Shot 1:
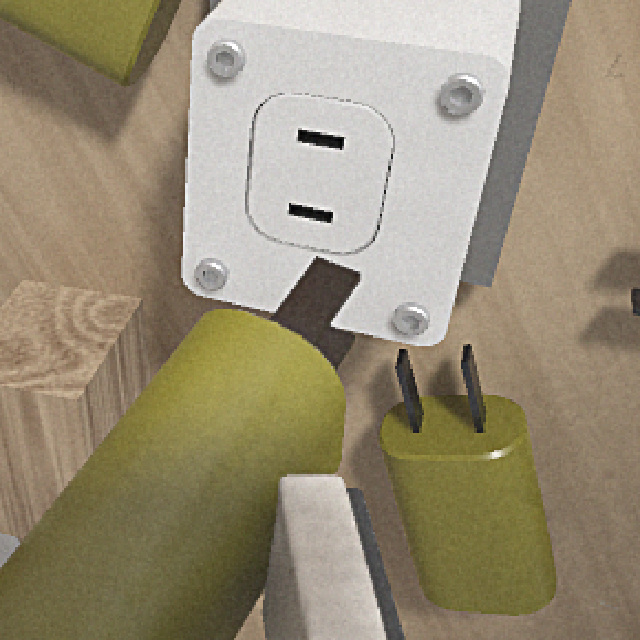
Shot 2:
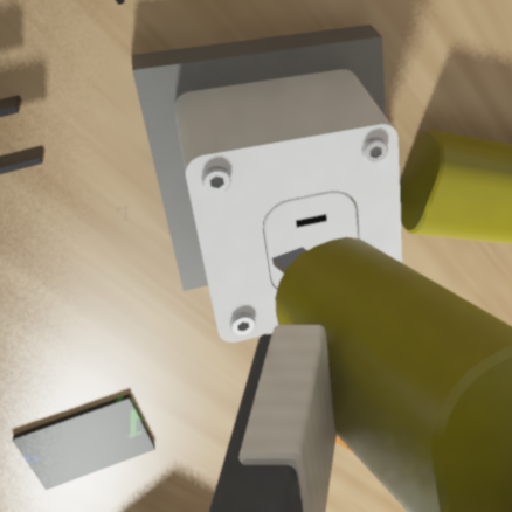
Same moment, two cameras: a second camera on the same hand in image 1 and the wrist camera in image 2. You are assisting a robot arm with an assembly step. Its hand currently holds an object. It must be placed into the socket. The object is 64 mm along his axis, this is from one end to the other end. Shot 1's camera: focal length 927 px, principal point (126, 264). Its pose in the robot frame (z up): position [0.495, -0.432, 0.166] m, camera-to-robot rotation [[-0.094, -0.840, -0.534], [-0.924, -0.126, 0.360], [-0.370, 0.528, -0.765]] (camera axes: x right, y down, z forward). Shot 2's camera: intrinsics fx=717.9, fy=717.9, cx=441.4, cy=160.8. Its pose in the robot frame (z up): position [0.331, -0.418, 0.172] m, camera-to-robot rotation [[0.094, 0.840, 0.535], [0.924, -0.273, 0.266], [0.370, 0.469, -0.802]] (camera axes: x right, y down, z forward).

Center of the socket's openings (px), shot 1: (315, 177)
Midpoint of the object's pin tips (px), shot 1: (337, 298)
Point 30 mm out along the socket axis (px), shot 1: (264, 286)
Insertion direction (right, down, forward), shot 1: [0.37, -0.53, 0.76]
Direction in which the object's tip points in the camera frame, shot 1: [0.57, -0.64, 0.51]
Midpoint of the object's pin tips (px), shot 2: (293, 285)
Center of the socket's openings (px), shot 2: (314, 244)
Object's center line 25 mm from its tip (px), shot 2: (355, 335)
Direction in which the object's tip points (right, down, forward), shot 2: [-0.57, -0.19, 0.79]
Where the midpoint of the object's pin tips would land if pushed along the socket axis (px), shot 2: (274, 227)
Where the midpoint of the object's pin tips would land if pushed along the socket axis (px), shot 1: (363, 225)
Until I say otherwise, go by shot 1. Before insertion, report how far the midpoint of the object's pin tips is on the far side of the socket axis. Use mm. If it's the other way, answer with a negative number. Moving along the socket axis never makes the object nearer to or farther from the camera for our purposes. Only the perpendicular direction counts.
5
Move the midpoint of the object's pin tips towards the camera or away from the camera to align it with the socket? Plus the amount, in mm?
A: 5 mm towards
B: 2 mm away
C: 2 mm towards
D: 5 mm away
A
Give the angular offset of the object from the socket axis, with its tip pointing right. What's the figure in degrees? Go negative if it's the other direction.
11
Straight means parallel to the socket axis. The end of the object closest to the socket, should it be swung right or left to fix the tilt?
It should be swung left.
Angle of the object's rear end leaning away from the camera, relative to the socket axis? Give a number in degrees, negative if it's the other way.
16
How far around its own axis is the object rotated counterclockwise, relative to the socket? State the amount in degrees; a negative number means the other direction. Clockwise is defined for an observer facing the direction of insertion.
1
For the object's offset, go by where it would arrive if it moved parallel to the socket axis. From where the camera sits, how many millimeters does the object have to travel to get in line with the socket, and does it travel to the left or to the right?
9 mm, to the left
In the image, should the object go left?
Yes
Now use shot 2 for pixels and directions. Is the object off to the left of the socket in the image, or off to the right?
It's off to the left.
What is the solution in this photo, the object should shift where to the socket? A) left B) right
B
